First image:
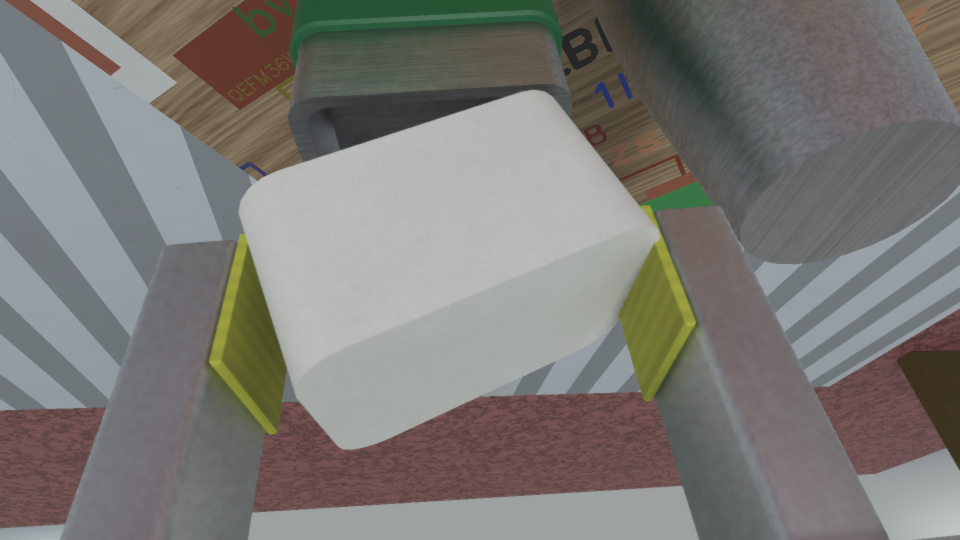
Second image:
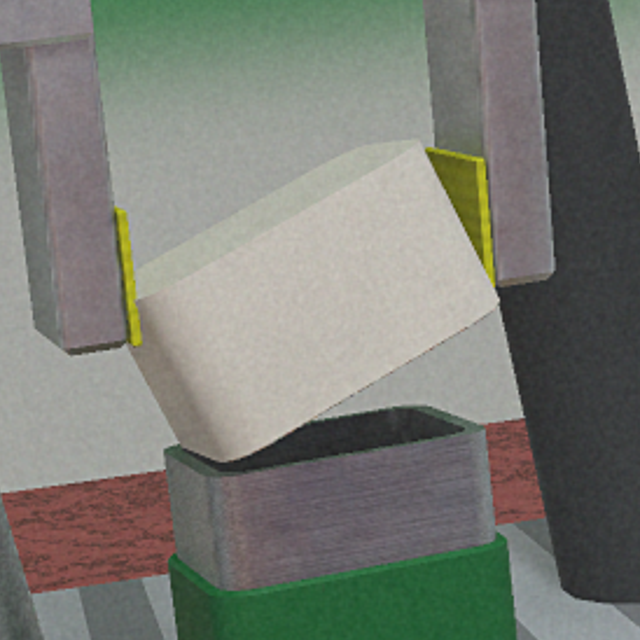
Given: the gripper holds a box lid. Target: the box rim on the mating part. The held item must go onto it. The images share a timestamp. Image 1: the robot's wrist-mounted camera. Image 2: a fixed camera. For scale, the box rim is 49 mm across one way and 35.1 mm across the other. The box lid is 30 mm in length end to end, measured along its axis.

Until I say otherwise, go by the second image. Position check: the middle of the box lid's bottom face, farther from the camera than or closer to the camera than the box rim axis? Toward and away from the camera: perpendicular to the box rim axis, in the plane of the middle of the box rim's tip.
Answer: farther

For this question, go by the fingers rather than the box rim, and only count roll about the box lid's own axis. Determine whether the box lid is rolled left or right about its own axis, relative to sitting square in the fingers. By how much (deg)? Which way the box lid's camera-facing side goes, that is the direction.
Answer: 1 degree left

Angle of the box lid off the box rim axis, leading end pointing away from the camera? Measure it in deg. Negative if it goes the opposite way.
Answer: 3

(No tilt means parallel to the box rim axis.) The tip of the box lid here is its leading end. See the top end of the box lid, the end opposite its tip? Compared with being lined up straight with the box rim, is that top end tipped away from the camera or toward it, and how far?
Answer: Toward the camera, 3 degrees.

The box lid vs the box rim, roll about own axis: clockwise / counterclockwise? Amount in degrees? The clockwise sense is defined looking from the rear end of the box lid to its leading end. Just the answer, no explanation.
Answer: 0 degrees

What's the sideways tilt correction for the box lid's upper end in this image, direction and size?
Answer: Right, 21°

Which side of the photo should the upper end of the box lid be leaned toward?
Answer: The right.
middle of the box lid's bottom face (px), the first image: (416,211)
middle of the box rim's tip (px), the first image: (437,167)
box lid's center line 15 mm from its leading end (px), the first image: (450,275)
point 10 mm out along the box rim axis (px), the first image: (439,206)
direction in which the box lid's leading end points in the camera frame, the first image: [-0.43, -0.77, 0.46]
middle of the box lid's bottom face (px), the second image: (336,375)
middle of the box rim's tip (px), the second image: (321,439)
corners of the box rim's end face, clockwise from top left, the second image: (156,447), (419,402), (495,429), (210,480)
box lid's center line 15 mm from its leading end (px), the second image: (296,297)
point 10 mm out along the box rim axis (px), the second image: (314,381)
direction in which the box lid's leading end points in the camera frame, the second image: [0.46, 0.87, 0.19]
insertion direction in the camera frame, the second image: [0.12, 0.98, 0.17]
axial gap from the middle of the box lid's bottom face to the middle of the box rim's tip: 10 mm
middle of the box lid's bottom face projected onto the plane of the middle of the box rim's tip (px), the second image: (343,434)
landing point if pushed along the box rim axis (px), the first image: (415,170)

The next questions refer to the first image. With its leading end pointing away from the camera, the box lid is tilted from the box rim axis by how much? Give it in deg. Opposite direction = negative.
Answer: -2
